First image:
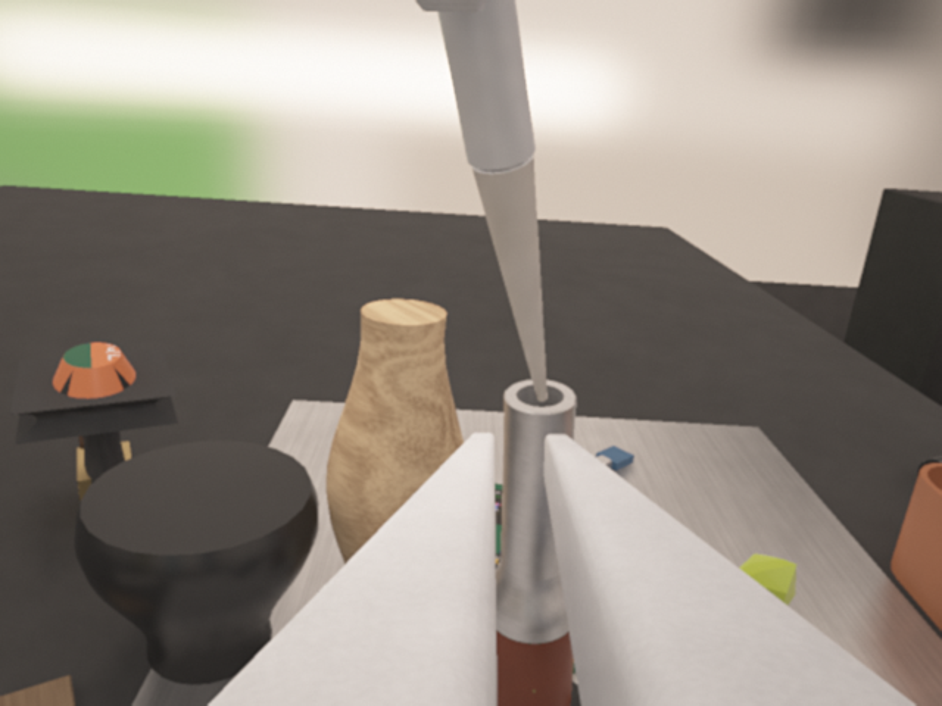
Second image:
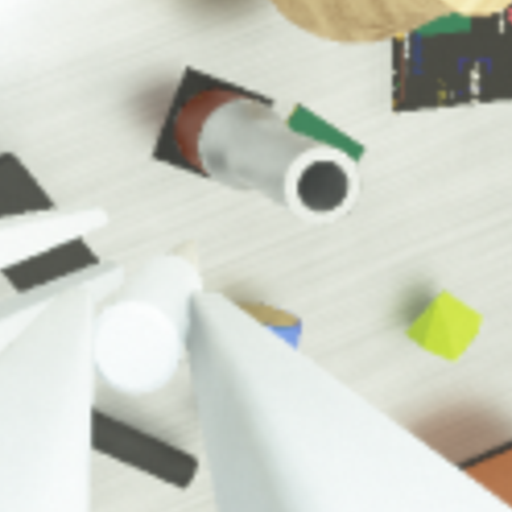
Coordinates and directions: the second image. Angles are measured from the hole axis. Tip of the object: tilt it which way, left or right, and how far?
16° to the left

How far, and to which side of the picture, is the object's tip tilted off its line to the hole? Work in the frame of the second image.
16° to the right

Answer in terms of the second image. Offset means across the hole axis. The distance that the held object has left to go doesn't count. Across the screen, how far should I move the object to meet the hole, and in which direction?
34.6 mm to the right

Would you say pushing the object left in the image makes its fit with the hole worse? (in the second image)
Yes

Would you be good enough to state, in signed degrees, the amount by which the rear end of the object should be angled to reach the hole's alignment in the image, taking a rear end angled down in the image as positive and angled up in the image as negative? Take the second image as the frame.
+5°

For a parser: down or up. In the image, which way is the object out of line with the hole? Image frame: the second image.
down

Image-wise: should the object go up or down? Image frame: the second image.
Up

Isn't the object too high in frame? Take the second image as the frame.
No
